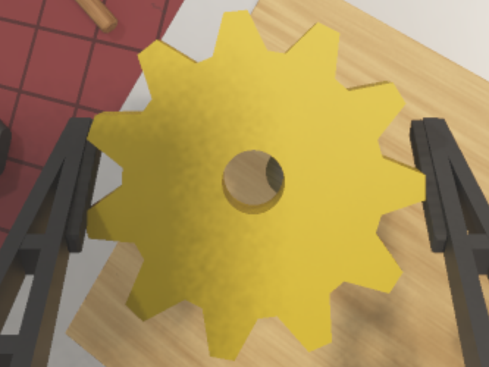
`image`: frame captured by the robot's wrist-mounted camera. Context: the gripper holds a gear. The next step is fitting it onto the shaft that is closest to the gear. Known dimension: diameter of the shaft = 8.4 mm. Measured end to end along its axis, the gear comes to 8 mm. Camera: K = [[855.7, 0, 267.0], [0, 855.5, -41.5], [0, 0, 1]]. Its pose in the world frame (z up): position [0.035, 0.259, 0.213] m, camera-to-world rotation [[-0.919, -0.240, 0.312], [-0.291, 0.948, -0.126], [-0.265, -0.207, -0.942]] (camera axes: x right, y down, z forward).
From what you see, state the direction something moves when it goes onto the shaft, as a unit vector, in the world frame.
[0.00, 0.00, -1.00]

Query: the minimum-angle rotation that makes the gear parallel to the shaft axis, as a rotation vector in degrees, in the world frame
[1, 17, 0]

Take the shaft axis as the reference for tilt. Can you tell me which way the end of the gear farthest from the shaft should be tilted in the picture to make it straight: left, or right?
Left

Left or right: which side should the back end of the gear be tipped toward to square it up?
Left

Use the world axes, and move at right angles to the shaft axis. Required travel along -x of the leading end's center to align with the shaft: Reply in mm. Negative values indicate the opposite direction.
3.4

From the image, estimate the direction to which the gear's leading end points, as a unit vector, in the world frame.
[0.30, -0.02, -0.96]

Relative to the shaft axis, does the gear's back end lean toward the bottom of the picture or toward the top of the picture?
down

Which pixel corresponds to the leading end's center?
(253, 174)

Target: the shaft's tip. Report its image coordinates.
(288, 172)

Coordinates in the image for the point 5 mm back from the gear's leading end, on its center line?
(253, 179)

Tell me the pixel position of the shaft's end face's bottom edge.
(289, 196)

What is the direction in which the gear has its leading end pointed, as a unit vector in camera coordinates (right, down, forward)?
[-0.01, 0.10, 0.99]

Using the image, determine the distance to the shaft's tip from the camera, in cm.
15.4 cm

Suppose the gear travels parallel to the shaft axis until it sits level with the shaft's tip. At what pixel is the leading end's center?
(269, 172)
